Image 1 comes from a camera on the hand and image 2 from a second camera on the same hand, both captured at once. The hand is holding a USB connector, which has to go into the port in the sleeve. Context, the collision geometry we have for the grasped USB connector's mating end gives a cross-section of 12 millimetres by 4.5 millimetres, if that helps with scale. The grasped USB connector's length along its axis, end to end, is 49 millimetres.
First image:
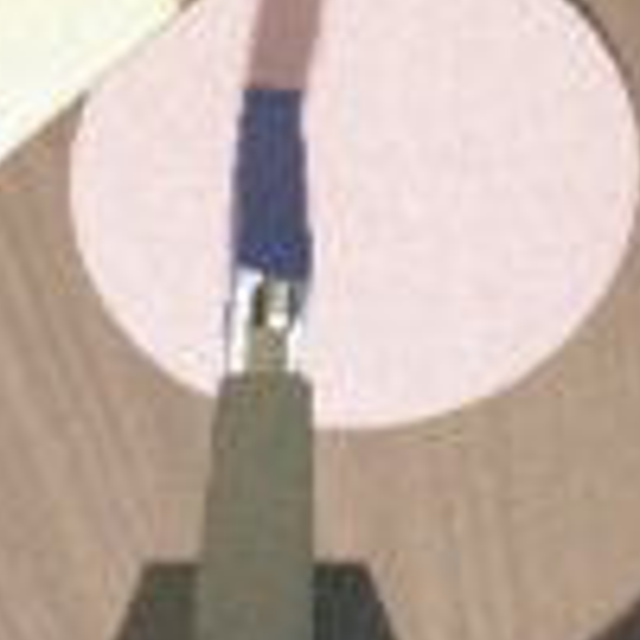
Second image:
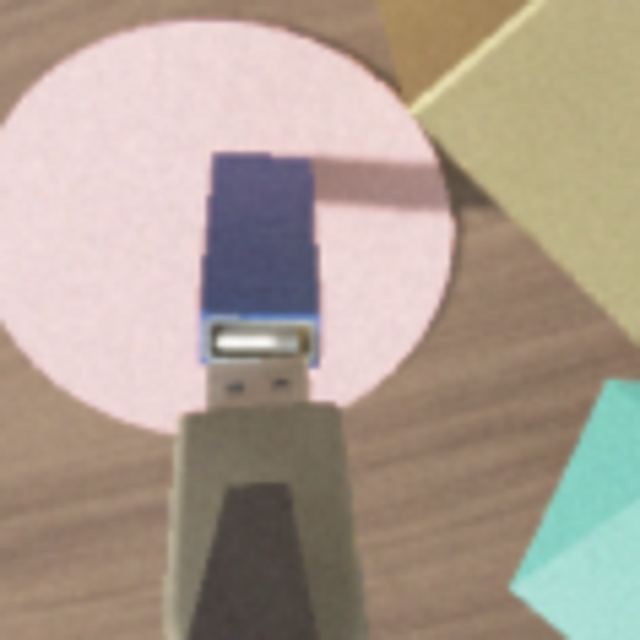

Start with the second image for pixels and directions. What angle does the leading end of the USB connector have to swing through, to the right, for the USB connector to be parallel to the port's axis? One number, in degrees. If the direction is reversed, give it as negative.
1

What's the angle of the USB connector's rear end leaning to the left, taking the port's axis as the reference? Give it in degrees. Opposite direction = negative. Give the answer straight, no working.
-1

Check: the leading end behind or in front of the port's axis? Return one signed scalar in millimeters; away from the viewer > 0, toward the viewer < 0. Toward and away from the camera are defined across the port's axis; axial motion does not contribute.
0.0

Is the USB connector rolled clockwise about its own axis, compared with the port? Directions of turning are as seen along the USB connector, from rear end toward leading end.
no

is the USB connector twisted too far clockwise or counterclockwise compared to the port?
counterclockwise
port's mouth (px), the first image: x=267, y=335
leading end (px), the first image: x=268, y=374
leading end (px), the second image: x=258, y=374
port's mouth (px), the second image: x=259, y=341
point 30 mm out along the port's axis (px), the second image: x=258, y=506
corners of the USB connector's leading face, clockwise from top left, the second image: x=206, y=362, x=308, y=354, x=310, y=385, x=210, y=394
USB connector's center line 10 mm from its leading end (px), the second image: x=260, y=424
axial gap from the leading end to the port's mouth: 6.8 mm
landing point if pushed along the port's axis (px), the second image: x=259, y=341
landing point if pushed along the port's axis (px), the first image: x=267, y=335

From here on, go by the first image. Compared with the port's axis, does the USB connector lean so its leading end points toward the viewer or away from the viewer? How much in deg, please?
2 deg away
